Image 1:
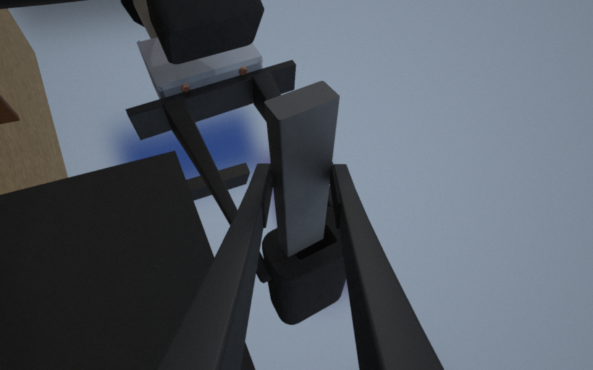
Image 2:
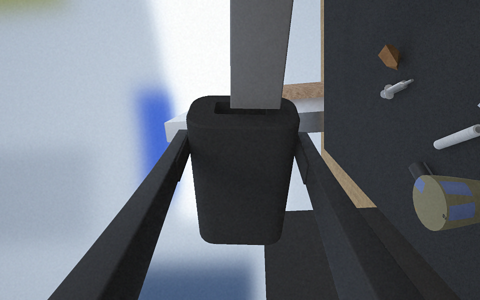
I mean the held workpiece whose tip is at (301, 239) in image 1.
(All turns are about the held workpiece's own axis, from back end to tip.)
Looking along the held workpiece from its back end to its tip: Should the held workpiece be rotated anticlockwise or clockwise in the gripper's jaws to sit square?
Clockwise
